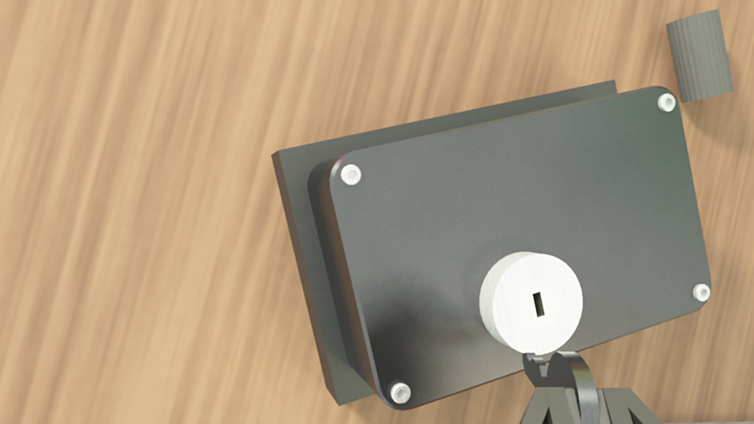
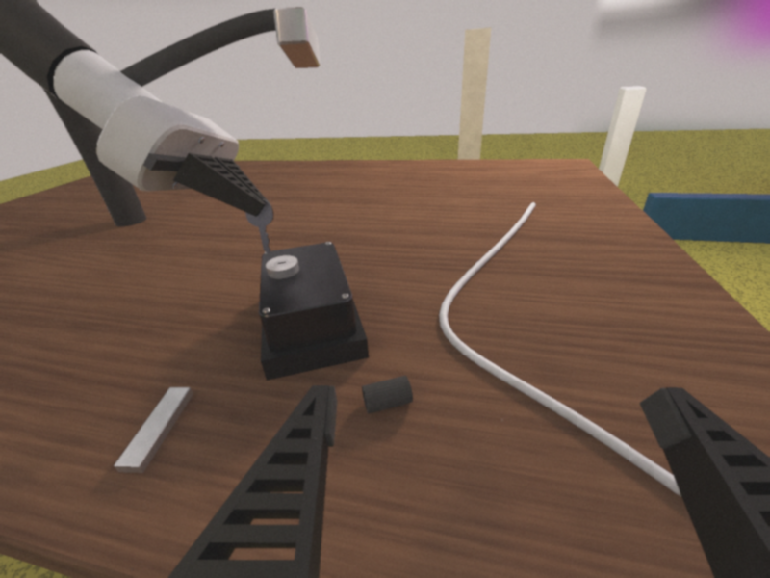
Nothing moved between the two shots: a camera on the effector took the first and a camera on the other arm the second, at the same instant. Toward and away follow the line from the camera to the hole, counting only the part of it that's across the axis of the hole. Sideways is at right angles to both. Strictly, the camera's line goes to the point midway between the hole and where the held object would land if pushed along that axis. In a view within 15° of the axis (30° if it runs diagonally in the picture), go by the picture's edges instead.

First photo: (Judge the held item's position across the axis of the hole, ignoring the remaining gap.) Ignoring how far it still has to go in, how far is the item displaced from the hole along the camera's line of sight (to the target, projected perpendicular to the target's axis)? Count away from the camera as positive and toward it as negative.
-2.2 mm

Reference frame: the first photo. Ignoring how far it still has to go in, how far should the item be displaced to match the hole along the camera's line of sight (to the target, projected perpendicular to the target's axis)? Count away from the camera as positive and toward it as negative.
+2.2 mm

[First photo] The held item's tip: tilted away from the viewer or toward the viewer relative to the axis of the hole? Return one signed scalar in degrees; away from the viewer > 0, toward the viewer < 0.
+13

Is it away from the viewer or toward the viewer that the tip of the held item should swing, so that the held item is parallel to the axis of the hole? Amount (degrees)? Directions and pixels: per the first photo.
Toward, 13°

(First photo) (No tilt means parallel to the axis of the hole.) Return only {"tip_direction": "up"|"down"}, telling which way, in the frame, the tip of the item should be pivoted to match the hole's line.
{"tip_direction": "down"}

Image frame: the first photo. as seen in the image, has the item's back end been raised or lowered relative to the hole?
it's been lowered.

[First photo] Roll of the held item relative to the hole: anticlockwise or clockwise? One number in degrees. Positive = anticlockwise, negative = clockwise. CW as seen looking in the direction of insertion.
-13
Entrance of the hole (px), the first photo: [538, 304]
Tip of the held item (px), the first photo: [526, 356]
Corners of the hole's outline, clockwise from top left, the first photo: [531, 293], [540, 290], [545, 315], [536, 318]
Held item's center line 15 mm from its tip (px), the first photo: [544, 379]
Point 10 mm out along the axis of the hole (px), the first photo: [560, 311]
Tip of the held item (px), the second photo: [268, 252]
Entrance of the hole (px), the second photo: [281, 262]
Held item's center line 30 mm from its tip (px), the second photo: [260, 216]
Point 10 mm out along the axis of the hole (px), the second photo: [279, 251]
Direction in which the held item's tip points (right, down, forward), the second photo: [0.13, 0.95, 0.28]
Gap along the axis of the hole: 0.64 cm
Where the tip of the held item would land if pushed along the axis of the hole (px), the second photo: [270, 259]
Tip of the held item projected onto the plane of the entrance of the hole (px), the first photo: [513, 350]

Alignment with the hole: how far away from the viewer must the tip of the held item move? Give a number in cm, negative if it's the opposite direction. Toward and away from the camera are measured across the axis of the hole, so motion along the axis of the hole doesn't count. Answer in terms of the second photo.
-1.00

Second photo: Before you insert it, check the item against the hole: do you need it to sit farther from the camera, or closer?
Closer
